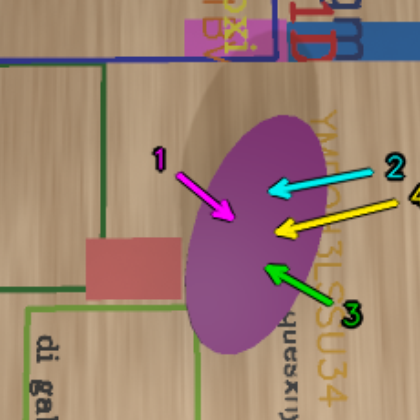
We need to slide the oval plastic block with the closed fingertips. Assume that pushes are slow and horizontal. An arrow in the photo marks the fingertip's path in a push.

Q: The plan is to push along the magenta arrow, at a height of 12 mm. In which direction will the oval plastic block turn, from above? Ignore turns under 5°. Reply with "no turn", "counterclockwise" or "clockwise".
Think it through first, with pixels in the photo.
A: The push goes from [179, 175] to [230, 217].
In the photo, it goes mostly right.
The center of mass is at [254, 235].
The push's line passes through the center of mass.
Pushing right, through the center of mass, slides it with almost no turn.
Answer: no turn
